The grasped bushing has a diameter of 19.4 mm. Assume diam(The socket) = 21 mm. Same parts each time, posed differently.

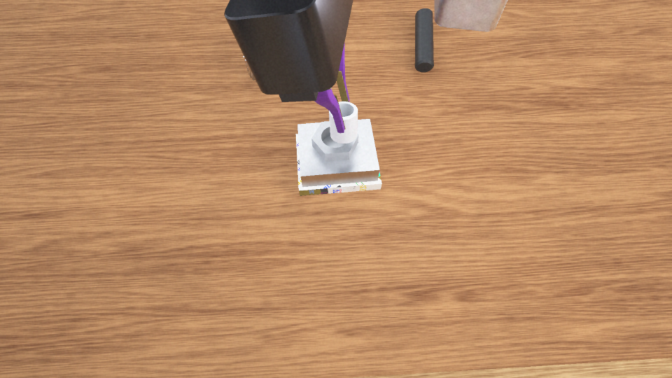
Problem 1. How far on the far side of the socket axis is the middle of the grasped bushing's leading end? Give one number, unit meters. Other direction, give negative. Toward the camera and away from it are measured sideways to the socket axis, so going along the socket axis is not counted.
-0.0065

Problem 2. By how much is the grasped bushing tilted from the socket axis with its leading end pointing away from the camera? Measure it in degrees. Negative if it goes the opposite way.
-8

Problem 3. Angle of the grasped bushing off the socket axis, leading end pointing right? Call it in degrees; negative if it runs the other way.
2

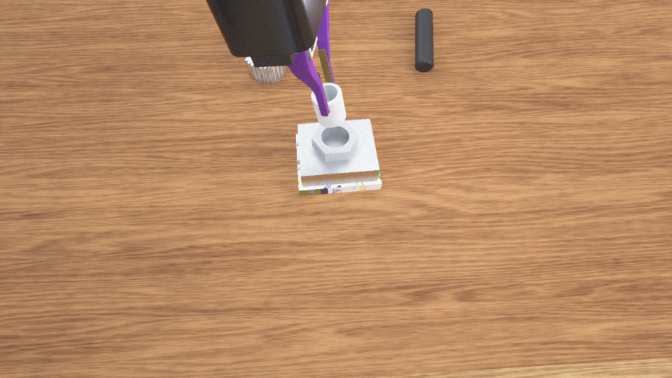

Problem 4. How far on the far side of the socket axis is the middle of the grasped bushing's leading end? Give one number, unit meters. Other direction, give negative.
-0.0062

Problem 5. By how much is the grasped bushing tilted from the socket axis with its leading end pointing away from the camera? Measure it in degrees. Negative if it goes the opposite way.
1

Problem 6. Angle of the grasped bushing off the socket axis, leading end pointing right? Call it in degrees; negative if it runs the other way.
9

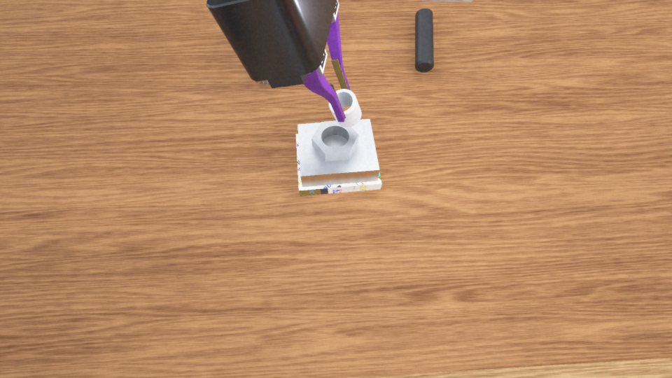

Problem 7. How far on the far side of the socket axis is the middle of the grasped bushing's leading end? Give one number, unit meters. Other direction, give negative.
0.0093

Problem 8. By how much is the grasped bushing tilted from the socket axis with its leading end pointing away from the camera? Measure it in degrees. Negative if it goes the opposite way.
18

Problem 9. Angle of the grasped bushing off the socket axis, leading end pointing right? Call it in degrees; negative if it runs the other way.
13

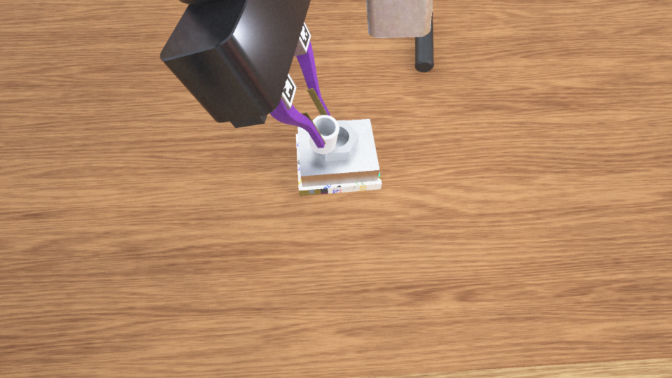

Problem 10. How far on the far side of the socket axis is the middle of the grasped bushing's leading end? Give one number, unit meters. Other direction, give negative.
-0.0070

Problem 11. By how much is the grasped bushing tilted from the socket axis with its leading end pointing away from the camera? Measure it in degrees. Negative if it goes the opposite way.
9

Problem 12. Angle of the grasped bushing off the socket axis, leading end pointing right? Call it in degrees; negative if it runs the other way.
-7

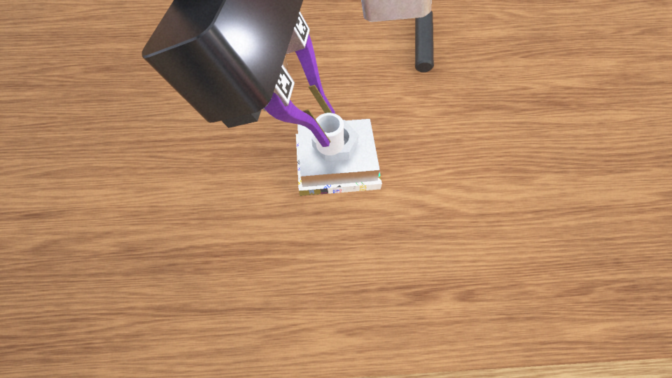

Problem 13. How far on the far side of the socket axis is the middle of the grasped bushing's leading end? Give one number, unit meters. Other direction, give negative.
-0.0164

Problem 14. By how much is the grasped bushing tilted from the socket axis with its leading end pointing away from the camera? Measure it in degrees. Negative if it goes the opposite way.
2

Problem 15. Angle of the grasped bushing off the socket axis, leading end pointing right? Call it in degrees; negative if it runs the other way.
1

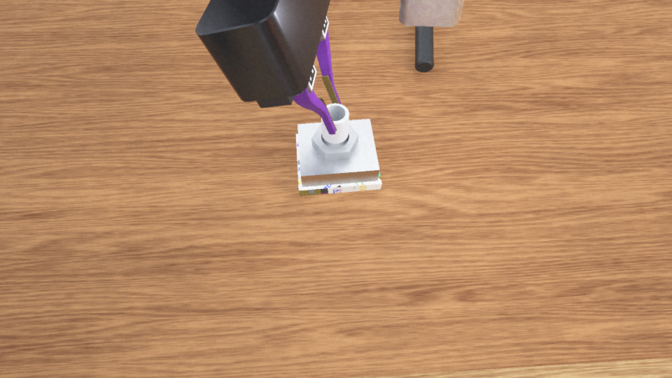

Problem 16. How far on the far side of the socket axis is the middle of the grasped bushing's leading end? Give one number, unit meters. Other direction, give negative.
0.0000

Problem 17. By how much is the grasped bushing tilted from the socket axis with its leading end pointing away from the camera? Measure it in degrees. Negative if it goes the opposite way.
0

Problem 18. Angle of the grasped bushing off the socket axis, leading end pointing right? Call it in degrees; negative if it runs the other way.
0

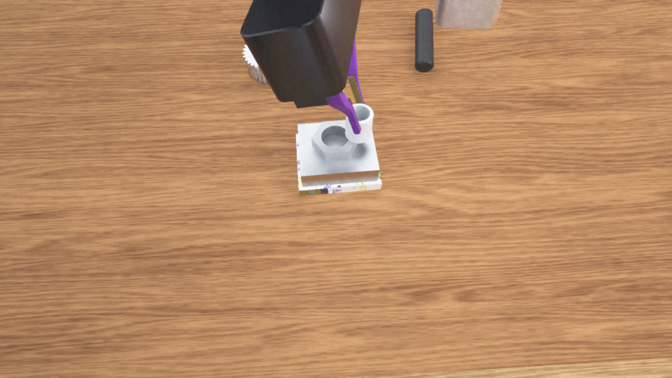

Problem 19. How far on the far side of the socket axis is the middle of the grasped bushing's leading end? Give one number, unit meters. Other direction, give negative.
0.0031

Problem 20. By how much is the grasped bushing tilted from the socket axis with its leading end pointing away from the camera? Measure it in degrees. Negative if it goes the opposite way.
0

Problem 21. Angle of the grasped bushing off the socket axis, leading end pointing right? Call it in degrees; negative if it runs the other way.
0

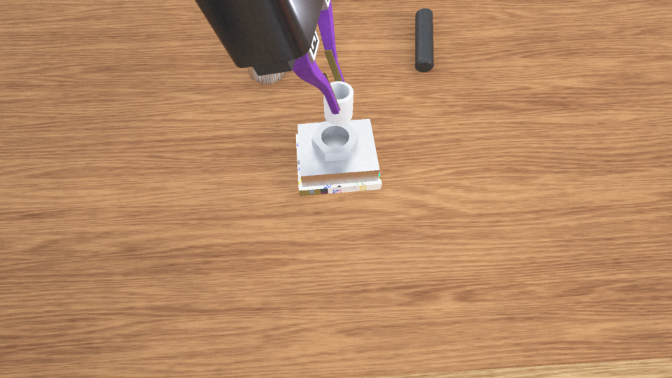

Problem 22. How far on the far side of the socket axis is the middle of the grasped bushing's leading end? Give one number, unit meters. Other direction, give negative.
-0.0003

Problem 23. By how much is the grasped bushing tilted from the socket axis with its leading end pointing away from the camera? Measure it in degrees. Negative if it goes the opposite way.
0

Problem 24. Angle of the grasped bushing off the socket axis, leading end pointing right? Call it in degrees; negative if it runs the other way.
0
